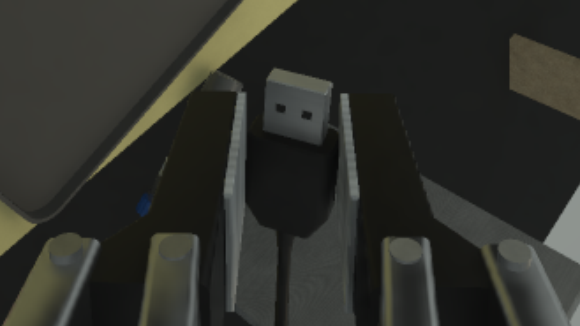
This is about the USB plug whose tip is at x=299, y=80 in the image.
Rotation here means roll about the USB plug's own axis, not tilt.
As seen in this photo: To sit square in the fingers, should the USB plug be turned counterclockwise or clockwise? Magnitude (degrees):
Counterclockwise, 18°

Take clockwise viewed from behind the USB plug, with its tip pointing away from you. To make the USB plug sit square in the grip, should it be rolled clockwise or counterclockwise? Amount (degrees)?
Clockwise, 18°

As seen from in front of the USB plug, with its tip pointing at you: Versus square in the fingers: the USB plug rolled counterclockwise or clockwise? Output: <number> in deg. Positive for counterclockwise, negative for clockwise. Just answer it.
-18

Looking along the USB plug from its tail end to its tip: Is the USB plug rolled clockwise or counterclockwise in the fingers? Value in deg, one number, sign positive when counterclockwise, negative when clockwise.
18
